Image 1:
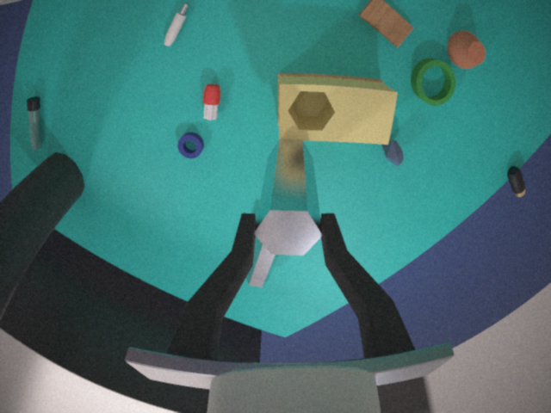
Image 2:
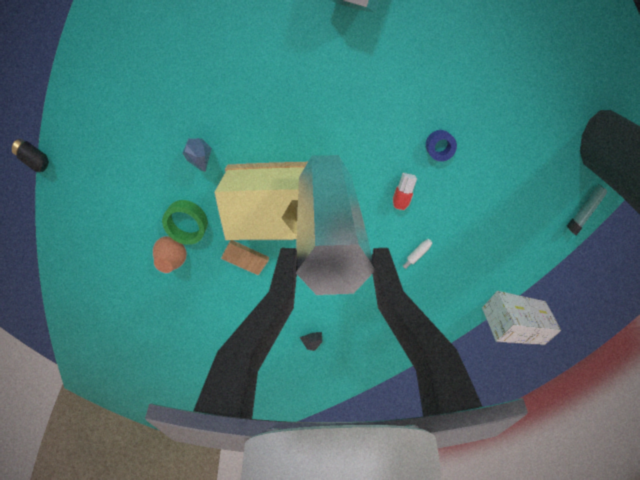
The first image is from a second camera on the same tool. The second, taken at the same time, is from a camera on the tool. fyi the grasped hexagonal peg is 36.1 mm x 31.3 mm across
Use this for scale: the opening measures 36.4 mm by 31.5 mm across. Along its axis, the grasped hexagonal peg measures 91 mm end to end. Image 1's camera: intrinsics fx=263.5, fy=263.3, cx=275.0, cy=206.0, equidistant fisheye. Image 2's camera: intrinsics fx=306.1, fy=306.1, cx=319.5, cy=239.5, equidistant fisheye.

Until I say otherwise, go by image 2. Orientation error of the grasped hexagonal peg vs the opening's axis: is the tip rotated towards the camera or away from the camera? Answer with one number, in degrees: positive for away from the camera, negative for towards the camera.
-1
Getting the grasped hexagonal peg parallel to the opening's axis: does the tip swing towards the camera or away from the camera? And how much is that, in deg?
away, 1°
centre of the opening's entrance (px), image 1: (311, 111)
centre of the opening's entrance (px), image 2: (304, 217)
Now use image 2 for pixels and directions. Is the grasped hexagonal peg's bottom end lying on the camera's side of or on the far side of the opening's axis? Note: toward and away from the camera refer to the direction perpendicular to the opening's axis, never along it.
camera's side
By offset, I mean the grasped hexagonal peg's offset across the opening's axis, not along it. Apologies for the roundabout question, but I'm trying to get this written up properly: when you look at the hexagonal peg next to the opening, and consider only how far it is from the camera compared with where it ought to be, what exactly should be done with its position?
Move it farther from the camera
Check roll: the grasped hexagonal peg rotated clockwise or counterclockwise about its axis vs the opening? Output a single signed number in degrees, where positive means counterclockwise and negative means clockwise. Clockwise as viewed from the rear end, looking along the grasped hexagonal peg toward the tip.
0
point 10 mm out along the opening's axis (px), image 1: (313, 115)
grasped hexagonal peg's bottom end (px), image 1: (290, 157)
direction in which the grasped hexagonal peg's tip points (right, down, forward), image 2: [-0.04, -0.64, 0.77]
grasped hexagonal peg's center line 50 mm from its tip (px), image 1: (289, 191)
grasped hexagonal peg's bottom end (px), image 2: (325, 176)
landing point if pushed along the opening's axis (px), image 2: (325, 173)
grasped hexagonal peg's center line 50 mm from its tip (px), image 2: (330, 218)
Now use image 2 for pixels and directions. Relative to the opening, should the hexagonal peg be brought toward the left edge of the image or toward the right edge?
It should be brought toward the left edge.
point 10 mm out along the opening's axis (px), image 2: (304, 225)
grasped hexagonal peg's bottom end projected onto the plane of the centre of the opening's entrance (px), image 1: (290, 154)
